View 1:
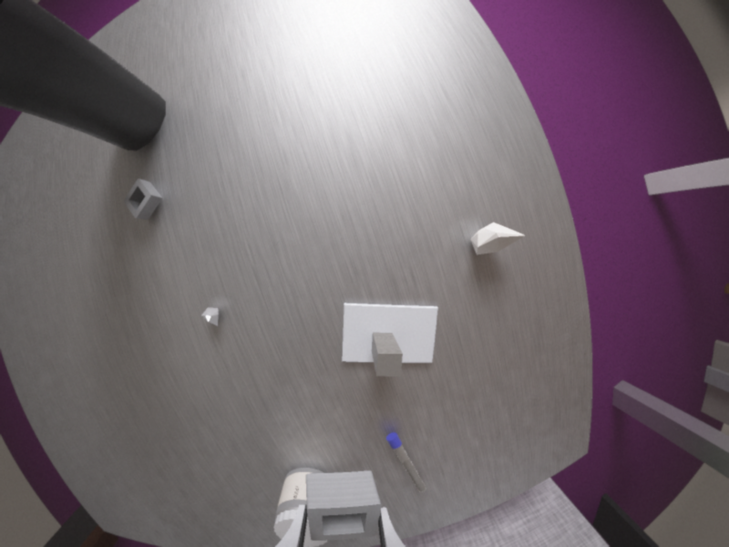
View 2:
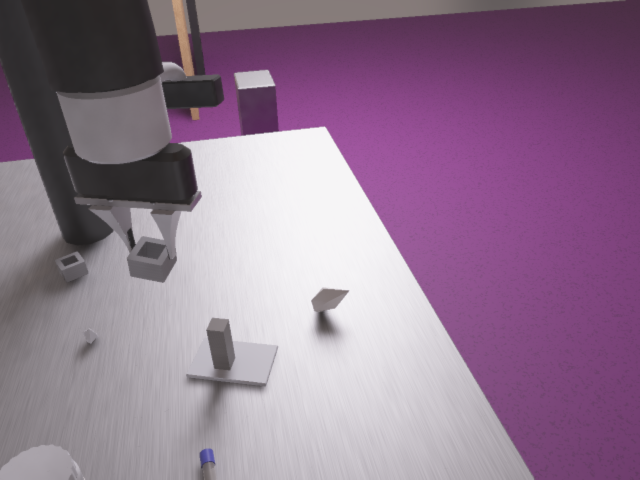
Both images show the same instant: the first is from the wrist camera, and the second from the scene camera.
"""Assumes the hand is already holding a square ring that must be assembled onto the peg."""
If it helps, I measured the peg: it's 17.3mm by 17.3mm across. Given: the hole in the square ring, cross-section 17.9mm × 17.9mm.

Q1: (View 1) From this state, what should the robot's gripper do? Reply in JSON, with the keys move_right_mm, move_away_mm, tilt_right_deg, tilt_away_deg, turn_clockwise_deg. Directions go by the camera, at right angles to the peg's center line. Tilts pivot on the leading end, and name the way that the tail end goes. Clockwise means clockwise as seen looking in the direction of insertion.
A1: {"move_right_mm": 36.0, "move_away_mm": -26.1, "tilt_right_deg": -7, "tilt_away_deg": -6, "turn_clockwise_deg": 0}
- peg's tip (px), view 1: x=389, y=365
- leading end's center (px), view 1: x=338, y=491
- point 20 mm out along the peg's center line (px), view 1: x=393, y=376
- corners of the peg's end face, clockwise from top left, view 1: x=378, y=353, x=402, y=353, x=400, y=376, x=376, y=376
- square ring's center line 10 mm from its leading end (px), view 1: x=341, y=507
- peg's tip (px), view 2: x=217, y=324
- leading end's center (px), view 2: x=154, y=268
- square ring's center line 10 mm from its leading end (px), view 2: x=152, y=259
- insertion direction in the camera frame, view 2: [0.03, 0.83, 0.56]
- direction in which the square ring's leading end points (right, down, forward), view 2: [-0.09, 0.76, 0.65]
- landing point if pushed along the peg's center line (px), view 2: x=173, y=344
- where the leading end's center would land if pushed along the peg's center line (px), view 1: x=342, y=402
